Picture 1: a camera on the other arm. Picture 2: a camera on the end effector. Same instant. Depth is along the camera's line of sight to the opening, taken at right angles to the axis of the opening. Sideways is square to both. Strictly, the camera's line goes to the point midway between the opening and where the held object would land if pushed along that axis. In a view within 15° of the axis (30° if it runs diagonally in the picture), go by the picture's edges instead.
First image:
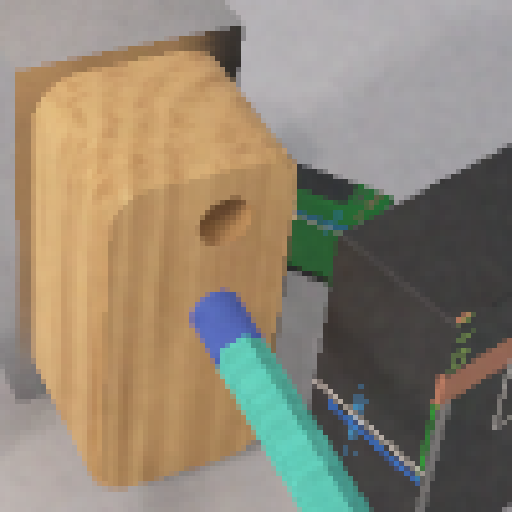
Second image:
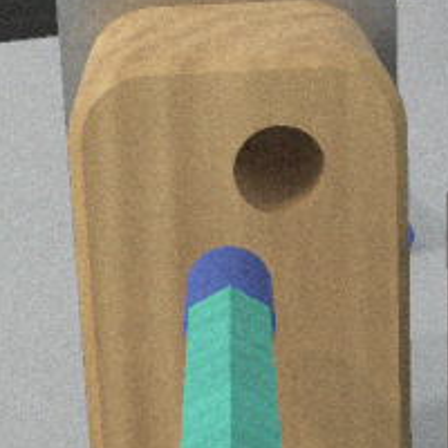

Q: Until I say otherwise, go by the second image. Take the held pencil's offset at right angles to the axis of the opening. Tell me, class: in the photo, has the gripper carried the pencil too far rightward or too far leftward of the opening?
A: It has carried it too far leftward.

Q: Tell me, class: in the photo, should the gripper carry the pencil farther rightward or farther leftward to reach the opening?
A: It should carry it farther rightward.

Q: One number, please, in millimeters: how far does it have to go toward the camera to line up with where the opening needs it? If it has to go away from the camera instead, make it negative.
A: +7.7 mm

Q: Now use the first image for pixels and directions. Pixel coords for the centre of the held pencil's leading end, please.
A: (212, 306)

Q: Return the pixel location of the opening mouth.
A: (225, 222)

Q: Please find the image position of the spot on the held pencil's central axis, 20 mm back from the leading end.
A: (267, 398)

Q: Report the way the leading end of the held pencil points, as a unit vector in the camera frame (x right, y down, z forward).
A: [-0.40, -0.60, 0.70]

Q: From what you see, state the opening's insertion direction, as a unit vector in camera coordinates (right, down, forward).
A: [-0.42, -0.59, 0.70]

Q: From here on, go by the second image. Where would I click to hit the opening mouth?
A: (280, 170)

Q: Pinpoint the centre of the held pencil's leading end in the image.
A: (229, 283)

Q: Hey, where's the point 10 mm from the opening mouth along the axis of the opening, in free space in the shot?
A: (286, 201)

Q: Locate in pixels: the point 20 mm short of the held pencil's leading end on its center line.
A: (230, 375)

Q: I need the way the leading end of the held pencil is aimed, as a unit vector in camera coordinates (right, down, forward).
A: [-0.02, -0.26, 0.97]

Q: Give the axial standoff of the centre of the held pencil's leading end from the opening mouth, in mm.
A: 8.7

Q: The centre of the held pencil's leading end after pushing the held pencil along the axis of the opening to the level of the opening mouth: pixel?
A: (226, 251)

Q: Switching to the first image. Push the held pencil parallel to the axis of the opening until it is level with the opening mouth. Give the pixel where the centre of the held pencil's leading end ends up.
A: (189, 270)

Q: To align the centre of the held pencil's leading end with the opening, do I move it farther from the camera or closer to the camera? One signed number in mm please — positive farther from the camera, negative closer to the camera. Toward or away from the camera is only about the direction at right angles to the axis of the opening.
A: -4.6

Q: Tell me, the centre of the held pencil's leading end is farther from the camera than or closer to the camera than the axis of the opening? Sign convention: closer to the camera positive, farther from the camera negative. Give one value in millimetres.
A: -4.6

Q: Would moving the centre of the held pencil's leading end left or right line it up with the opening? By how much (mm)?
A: 8.9 mm right
